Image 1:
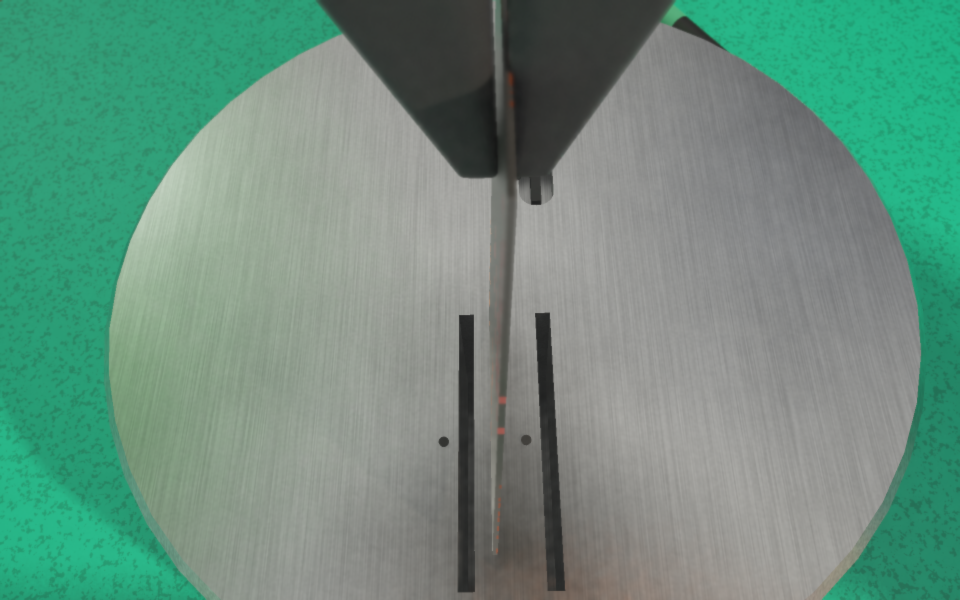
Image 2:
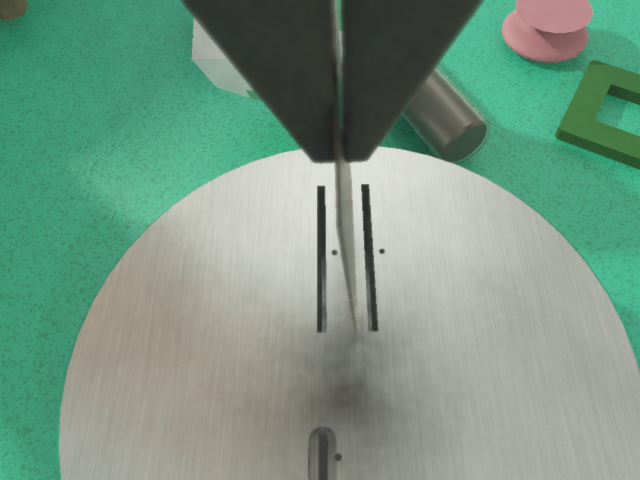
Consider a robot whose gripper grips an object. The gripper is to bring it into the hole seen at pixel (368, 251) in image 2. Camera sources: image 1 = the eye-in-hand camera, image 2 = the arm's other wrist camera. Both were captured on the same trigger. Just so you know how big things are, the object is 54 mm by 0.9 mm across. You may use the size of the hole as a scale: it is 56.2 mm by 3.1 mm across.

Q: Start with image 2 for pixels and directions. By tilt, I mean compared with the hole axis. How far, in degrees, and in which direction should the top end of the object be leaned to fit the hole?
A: 2° to the right
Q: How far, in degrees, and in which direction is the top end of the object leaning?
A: 2° to the left
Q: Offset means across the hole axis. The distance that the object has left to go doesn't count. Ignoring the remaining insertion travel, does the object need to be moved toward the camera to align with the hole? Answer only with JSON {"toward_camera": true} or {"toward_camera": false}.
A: {"toward_camera": false}
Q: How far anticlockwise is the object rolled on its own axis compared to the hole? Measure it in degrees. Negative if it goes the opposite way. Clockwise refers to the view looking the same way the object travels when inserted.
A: 0
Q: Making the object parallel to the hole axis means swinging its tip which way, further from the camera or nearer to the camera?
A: nearer
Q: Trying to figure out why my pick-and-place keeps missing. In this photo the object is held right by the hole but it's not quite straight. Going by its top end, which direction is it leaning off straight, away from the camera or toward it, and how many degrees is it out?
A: Toward the camera, 8°
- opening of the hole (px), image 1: (466, 441)
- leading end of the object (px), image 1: (492, 418)
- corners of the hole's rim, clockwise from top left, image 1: (459, 315), (473, 314), (474, 592), (457, 592)
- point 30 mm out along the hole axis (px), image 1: (455, 376)
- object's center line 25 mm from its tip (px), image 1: (495, 342)
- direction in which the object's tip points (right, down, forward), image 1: [0.00, 0.62, 0.79]
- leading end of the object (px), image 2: (353, 254)
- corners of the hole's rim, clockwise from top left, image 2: (360, 184), (369, 183), (378, 331), (368, 331)
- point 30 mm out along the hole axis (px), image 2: (372, 201)
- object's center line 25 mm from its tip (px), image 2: (350, 224)
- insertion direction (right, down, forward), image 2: [0.04, 0.50, 0.86]
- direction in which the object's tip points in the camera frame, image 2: [0.09, 0.37, 0.92]
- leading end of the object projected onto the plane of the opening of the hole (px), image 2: (353, 260)
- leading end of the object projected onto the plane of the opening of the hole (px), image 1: (493, 425)
